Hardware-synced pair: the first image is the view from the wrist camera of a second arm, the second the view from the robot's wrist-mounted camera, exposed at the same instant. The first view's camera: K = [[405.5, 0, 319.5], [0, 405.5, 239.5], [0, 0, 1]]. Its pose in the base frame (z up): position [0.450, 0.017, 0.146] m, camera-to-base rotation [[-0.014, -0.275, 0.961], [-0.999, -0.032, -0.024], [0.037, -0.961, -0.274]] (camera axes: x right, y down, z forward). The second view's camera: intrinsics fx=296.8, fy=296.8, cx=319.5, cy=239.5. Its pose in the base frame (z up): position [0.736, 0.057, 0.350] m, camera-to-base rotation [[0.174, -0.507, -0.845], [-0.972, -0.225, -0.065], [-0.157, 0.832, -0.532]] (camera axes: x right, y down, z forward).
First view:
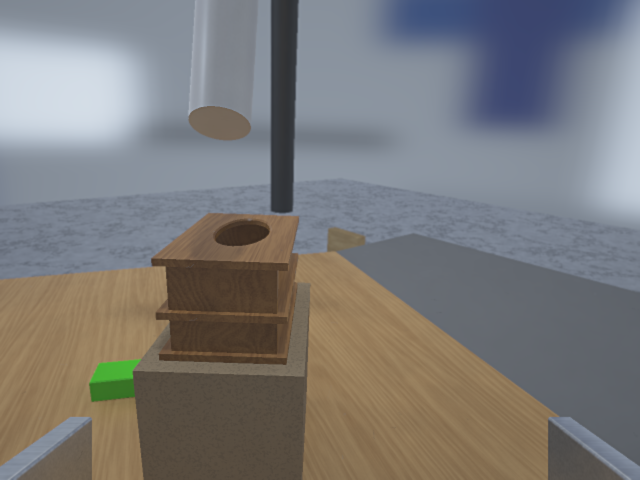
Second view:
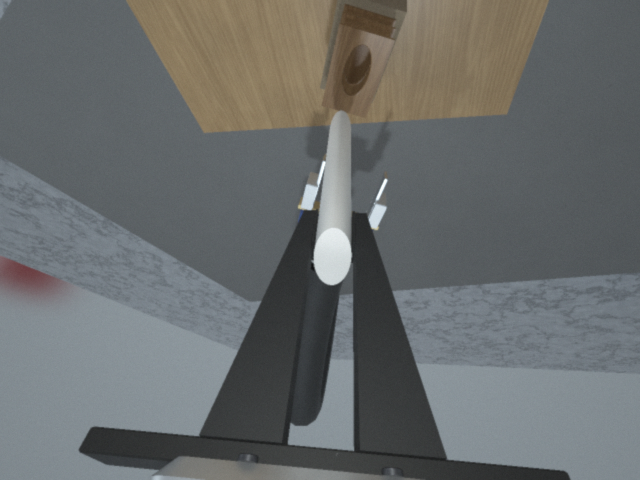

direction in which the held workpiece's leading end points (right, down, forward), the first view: [-0.06, 1.00, 0.01]
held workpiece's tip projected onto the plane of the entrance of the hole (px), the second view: (345, 106)
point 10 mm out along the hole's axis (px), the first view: (243, 205)
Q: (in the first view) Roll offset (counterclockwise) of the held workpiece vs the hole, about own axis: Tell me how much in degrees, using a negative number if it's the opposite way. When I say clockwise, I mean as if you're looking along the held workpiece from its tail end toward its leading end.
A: 12
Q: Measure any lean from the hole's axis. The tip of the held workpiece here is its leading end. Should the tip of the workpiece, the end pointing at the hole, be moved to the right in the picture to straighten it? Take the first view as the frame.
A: Yes
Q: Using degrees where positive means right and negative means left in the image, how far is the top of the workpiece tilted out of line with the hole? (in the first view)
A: 5°
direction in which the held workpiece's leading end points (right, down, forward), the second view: [0.08, -0.68, 0.73]
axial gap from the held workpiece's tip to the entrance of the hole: 40 mm
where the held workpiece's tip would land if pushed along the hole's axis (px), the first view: (224, 254)
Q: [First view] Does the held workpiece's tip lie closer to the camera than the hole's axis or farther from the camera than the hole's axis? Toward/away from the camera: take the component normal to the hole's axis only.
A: closer
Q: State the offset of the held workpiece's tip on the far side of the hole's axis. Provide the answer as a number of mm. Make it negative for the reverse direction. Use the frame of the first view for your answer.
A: -30
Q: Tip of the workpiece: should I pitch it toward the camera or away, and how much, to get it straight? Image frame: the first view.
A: Away, 15°
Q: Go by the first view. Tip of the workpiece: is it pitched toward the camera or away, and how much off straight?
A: Toward, 15°
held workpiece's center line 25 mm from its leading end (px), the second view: (339, 148)
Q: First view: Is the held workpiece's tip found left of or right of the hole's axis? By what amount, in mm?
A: 7 mm left
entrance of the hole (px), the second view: (356, 72)
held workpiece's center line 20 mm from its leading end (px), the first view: (224, 58)
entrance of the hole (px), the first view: (243, 230)
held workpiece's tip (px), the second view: (340, 134)
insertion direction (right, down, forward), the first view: [-0.04, 0.96, 0.27]
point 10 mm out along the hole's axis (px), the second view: (355, 79)
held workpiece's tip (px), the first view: (220, 125)
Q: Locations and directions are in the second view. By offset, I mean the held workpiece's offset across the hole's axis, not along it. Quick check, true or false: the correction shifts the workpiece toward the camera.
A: True
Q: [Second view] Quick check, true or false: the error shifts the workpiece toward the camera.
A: False
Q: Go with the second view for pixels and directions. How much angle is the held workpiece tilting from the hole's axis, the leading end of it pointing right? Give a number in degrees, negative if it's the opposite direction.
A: -3
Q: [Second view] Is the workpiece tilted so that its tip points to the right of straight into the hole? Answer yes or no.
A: no
